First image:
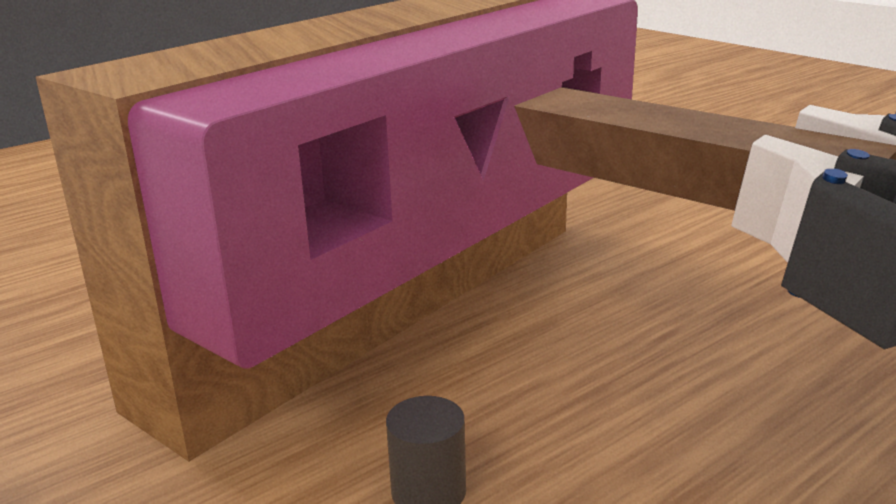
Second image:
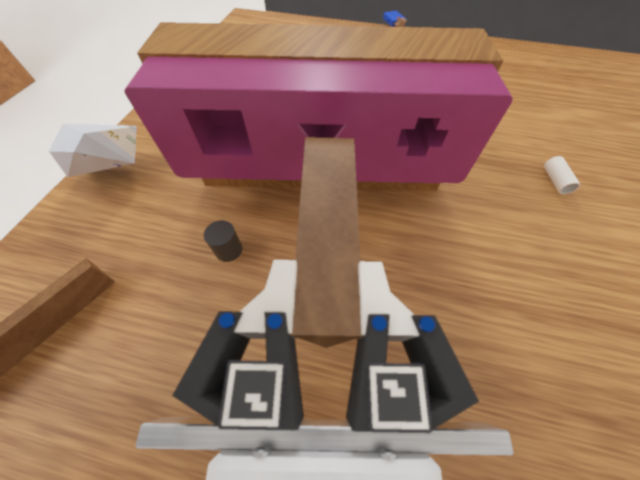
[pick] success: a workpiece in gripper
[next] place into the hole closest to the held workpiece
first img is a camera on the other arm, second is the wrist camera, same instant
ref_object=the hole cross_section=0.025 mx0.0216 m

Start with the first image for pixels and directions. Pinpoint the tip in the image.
[537, 119]

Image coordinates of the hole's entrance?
[483, 131]

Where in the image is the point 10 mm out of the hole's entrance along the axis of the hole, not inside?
[509, 137]

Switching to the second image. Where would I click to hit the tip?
[329, 149]

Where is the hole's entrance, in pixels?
[321, 136]

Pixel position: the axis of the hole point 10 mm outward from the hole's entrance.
[321, 148]

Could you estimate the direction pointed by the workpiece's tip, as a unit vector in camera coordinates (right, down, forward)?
[0.02, -0.84, 0.54]

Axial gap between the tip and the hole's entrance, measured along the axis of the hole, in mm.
17.1 mm

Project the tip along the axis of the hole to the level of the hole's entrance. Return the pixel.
[329, 128]

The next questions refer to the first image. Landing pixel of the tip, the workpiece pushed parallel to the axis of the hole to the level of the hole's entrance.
[491, 110]

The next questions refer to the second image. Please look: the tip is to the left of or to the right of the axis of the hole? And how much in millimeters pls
Right, 4.5 mm

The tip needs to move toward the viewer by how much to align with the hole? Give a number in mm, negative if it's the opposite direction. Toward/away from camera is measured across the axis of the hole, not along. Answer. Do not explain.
-5.6
